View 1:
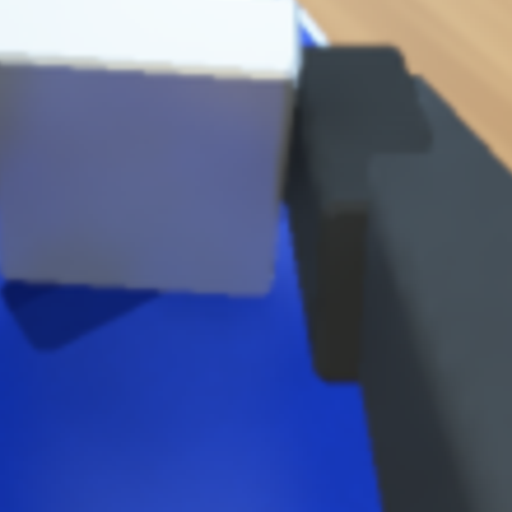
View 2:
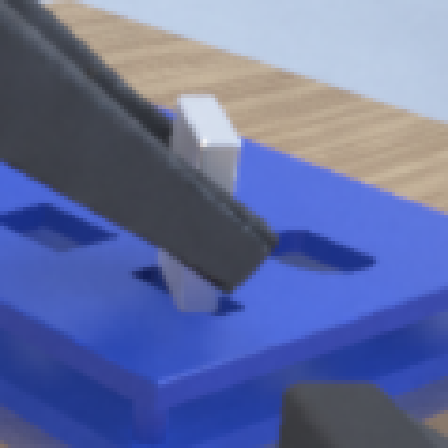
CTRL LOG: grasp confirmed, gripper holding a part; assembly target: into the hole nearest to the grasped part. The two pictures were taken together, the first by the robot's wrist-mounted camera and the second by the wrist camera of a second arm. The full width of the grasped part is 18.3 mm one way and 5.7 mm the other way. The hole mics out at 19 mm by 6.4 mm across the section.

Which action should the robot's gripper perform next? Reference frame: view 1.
Swing the part's tail end 2.6° left, pivoting on its bottom. Twist it 34.2° counterclockwise, as seen from its tail end. Then push it straight in.

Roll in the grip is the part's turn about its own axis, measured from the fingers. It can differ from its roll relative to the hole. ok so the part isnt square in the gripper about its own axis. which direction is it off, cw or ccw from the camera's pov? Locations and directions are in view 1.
cw

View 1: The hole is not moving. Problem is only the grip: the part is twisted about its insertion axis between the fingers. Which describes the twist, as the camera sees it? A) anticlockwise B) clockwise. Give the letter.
B
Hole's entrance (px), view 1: (140, 257)
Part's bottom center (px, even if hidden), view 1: (136, 253)
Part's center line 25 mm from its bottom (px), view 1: (137, 33)
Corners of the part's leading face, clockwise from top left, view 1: (11, 213), (268, 230), (265, 294), (3, 276)
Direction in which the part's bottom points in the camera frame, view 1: [-0.01, 0.55, 0.84]
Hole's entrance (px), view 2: (186, 290)
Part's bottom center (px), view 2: (186, 285)
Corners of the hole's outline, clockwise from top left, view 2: (125, 273), (156, 264), (249, 307), (218, 317)
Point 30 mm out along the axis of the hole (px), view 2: (213, 91)
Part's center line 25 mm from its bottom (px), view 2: (207, 124)
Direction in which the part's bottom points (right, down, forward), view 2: [-0.01, 0.85, 0.53]
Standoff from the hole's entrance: 1 mm
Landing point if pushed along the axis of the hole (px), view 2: (185, 289)
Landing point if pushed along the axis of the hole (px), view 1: (137, 258)

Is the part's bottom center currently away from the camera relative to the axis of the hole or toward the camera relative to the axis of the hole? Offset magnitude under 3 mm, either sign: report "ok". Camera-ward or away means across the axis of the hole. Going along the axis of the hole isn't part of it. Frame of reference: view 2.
ok
